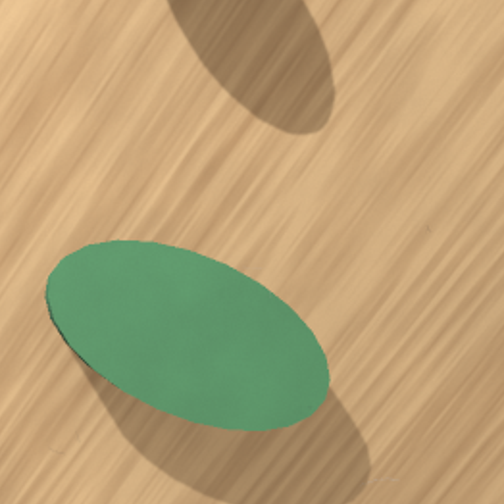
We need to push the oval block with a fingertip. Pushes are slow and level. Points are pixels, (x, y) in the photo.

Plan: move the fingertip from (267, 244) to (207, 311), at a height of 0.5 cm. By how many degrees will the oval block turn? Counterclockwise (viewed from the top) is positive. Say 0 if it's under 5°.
0
